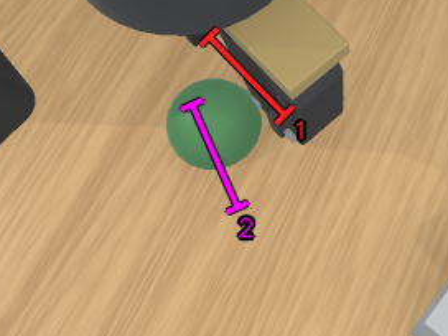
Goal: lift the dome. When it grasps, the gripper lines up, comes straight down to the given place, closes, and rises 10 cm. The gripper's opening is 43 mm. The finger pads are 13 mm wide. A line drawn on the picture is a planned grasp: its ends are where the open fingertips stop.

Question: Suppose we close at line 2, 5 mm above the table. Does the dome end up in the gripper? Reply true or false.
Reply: false
